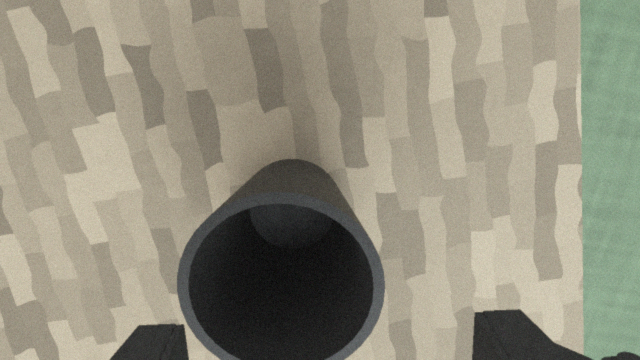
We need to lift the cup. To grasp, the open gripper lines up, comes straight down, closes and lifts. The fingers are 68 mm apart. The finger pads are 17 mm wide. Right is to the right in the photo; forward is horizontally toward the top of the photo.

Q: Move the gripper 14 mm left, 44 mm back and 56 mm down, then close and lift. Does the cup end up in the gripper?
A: No

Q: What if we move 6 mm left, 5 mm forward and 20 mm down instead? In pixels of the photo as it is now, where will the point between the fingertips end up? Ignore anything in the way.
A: (308, 289)
